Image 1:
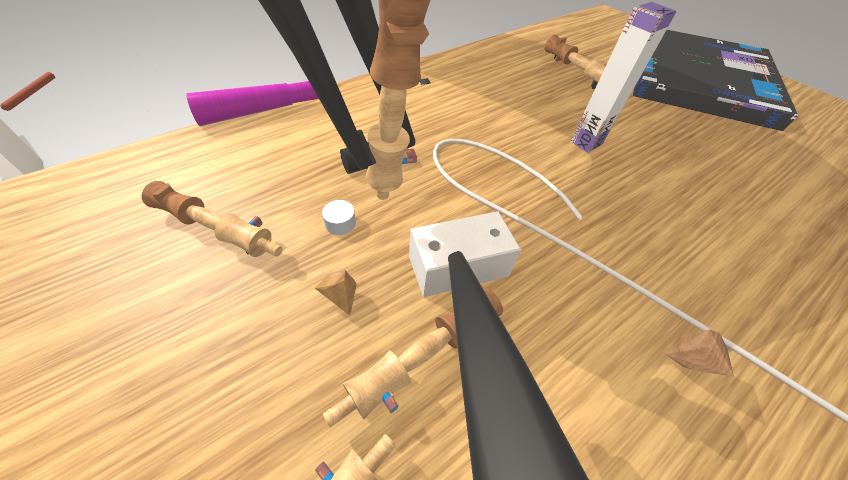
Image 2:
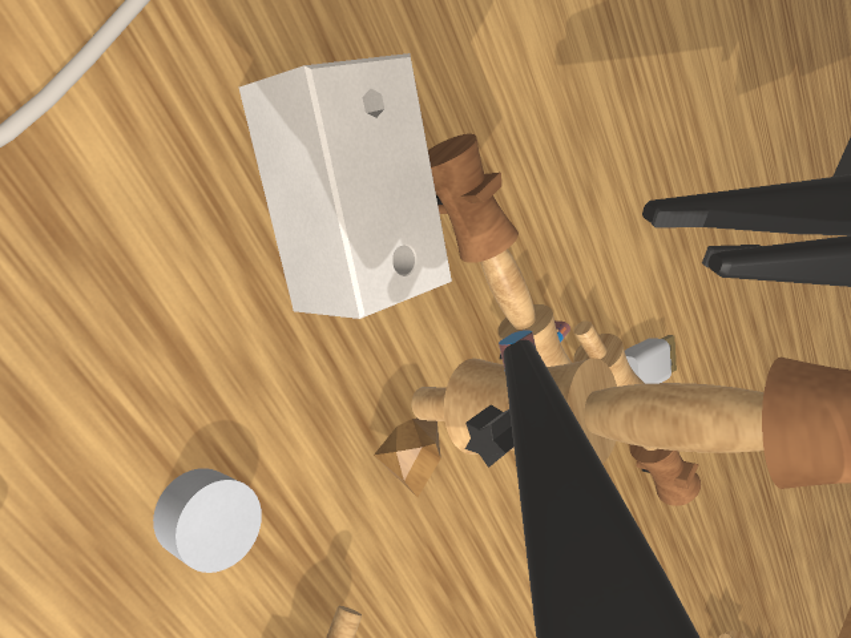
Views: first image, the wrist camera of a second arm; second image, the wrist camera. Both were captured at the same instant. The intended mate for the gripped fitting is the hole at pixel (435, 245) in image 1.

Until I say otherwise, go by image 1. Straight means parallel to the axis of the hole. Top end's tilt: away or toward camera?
toward
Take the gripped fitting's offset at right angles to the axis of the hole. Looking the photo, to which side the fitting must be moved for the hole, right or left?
Right
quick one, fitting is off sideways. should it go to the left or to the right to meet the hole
to the right
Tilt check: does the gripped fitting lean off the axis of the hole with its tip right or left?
left
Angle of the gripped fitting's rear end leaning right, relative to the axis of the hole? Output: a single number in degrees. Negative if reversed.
6
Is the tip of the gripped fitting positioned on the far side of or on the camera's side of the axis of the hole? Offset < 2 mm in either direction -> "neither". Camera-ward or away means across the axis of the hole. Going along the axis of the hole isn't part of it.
far side
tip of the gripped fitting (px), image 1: (382, 195)
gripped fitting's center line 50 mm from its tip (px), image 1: (392, 107)
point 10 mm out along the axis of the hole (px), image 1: (436, 233)
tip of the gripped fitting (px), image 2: (422, 403)
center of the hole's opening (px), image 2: (404, 260)
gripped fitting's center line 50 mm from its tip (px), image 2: (683, 417)
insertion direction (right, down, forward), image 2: [-0.68, -0.07, 0.73]
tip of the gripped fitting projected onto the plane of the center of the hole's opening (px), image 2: (353, 387)
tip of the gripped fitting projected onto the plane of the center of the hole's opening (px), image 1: (383, 223)
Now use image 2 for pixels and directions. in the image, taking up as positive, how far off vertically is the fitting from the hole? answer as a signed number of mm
-28 mm
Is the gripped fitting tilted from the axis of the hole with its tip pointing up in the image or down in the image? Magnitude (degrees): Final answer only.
down, 7°
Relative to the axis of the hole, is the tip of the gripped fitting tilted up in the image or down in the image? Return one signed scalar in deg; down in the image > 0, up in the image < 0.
7
